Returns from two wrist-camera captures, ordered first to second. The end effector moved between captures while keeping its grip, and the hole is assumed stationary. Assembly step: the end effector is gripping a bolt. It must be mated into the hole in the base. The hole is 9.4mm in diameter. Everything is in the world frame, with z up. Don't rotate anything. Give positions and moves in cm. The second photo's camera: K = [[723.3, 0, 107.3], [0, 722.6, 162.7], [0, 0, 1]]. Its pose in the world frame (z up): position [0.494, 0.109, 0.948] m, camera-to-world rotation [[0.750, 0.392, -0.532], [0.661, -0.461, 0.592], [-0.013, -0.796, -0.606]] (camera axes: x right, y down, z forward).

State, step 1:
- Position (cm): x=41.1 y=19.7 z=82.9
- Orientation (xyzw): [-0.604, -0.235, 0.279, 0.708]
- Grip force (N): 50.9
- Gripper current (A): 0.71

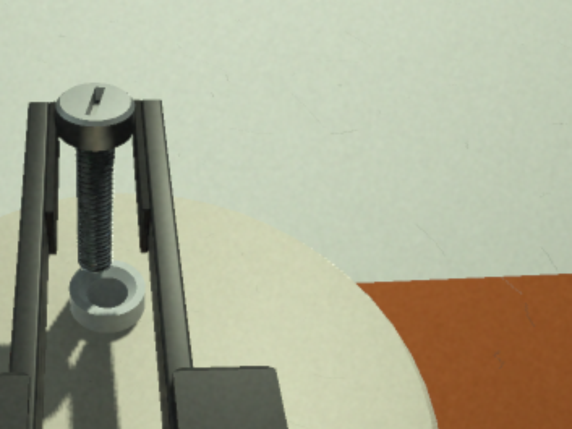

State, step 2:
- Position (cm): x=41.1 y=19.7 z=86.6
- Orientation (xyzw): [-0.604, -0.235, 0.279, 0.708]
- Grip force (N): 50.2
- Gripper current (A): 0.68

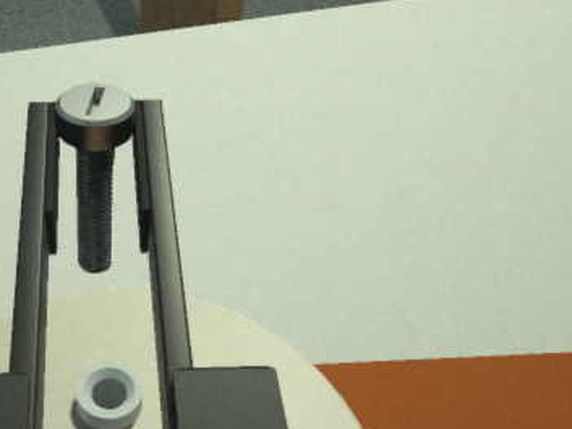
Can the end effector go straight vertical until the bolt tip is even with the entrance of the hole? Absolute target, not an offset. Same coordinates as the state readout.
x=41.1 y=19.7 z=82.5
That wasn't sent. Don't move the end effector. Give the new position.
x=41.1 y=19.7 z=86.6
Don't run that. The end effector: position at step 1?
x=41.1 y=19.7 z=82.9
